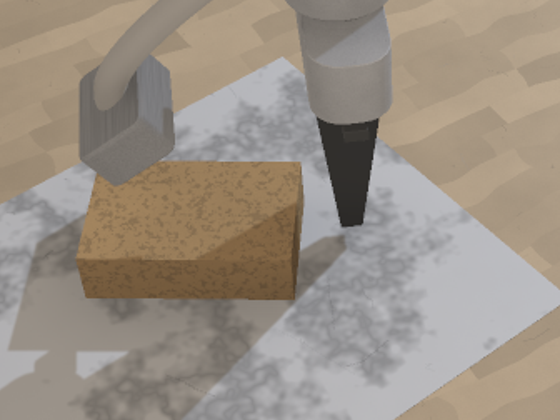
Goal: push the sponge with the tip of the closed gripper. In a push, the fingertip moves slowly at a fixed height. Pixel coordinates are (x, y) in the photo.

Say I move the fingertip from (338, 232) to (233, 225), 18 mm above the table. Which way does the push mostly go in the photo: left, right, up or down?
left

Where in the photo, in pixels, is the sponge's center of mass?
(195, 228)

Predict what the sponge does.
It slides along with almost no turn.
